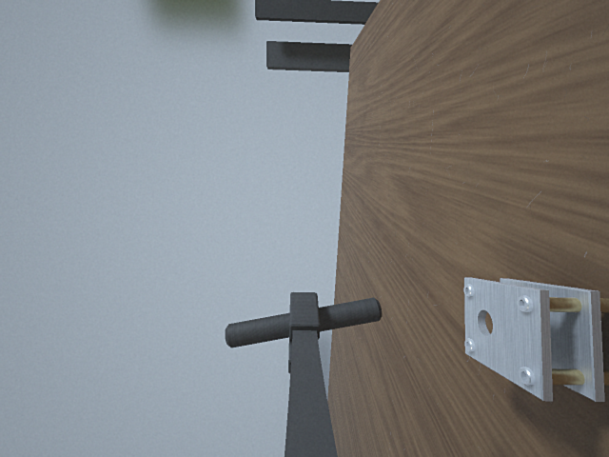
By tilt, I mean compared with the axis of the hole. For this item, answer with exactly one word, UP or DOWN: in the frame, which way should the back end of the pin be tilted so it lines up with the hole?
UP

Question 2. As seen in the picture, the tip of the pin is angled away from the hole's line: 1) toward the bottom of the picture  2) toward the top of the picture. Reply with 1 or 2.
2

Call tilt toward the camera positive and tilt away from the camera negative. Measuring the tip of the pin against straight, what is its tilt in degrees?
+4°

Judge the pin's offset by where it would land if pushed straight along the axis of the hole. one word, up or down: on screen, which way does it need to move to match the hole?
down

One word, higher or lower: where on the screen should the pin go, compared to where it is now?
lower

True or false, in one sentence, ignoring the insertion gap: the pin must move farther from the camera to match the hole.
True, it must move farther from the camera.

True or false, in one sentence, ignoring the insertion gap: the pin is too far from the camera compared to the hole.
False, it is not too far from the camera.
